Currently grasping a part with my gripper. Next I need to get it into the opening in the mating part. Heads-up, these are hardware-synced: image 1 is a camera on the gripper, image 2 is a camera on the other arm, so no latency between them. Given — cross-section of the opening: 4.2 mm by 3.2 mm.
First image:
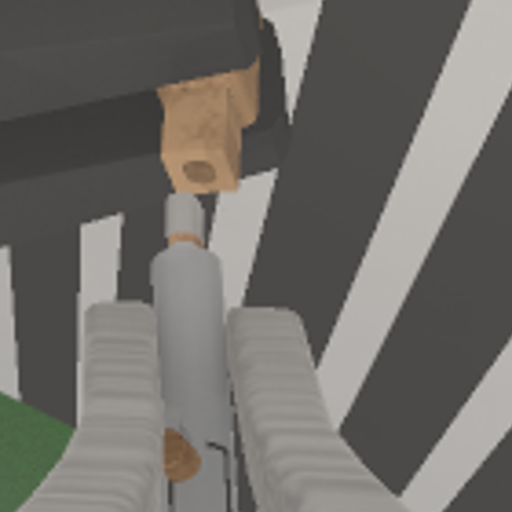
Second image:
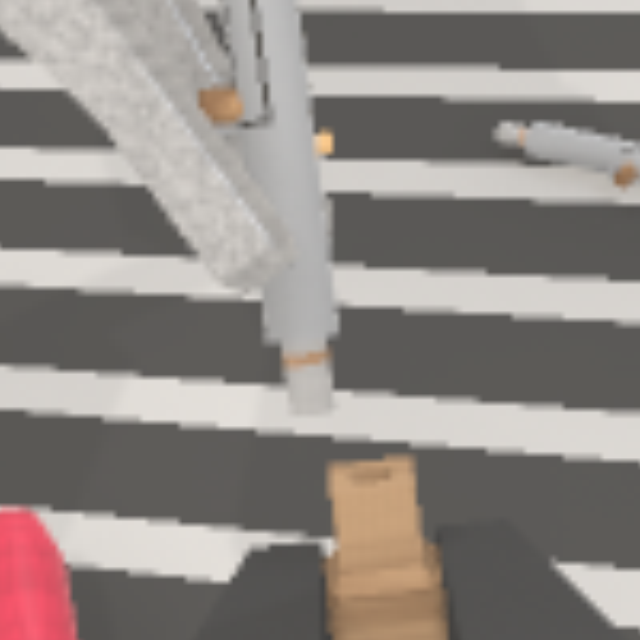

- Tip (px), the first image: (183, 203)
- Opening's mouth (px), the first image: (199, 172)
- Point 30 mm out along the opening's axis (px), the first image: (178, 459)
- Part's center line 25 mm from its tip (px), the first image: (195, 454)
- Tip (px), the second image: (313, 411)
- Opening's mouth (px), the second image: (371, 474)
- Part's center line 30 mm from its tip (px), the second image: (267, 62)
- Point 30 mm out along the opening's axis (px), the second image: (333, 142)
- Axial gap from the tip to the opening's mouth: 7 mm
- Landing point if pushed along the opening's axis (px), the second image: (321, 480)
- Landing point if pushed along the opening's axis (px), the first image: (188, 146)
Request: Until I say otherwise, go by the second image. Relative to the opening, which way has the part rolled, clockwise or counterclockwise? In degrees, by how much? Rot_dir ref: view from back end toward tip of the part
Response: Unclear from this view: probably between 8° clockwise and 25° counterclockwise. I'd look again from closer, or from another side.
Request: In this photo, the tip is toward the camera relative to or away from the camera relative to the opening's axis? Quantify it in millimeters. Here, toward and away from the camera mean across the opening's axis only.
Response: 0 mm
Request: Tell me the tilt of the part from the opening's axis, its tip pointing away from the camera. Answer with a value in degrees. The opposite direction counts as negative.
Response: -6
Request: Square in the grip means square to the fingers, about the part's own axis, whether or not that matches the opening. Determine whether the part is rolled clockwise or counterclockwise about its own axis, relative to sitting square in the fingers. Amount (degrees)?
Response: Can't tell exactly from this view: probably between 22° counterclockwise and 56° counterclockwise. I'd look again from closer, or from another side.
